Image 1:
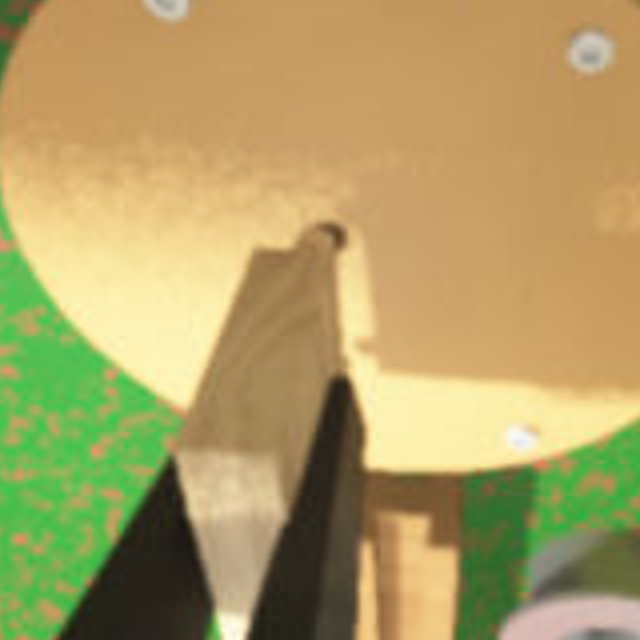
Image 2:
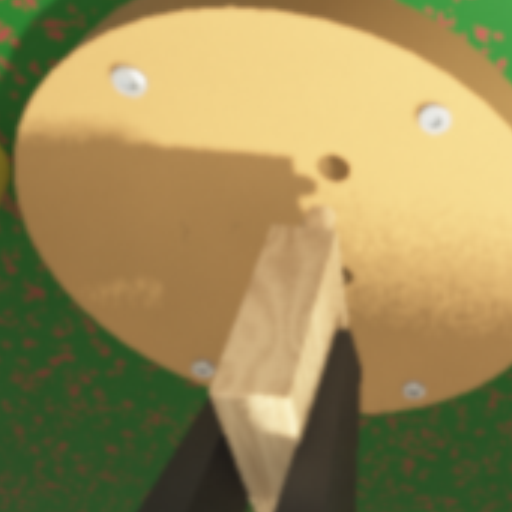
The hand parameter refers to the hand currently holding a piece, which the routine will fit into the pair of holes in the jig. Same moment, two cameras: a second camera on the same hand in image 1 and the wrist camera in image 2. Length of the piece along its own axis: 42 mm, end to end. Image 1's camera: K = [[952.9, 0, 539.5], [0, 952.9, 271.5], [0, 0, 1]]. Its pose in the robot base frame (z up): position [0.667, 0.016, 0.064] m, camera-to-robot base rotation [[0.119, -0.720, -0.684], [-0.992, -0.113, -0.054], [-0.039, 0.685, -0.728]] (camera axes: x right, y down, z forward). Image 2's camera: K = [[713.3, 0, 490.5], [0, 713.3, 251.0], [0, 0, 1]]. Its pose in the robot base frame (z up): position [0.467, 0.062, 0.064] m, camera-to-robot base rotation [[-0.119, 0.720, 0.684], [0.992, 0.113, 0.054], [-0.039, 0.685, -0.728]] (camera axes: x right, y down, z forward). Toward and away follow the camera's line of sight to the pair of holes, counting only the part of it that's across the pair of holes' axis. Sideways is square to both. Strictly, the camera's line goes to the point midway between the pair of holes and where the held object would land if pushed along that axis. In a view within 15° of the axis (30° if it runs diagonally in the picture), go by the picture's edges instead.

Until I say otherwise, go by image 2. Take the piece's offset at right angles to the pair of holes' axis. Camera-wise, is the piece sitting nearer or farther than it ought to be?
farther
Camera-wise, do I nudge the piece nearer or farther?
nearer
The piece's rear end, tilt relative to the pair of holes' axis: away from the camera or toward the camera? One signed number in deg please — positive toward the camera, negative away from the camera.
-3
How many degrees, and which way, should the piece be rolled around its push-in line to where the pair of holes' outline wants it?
2° clockwise.
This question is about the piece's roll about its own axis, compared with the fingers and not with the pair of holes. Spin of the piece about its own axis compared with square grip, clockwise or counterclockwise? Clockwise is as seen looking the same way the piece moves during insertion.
clockwise
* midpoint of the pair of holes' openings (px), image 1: [331, 304]
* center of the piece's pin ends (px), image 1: [323, 312]
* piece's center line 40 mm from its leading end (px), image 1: [252, 553]
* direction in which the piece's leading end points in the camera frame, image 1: [0.03, -0.65, 0.76]
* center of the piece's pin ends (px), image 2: [329, 265]
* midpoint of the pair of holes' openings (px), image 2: [335, 225]
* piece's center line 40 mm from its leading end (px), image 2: [274, 460]
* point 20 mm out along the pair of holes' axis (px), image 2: [312, 302]
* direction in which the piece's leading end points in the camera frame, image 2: [0.05, -0.72, 0.69]
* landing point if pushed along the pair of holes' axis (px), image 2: [335, 243]
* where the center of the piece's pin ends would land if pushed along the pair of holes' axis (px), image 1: [331, 282]
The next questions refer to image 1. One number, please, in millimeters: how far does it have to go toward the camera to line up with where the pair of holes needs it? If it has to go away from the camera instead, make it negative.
-4.7 mm
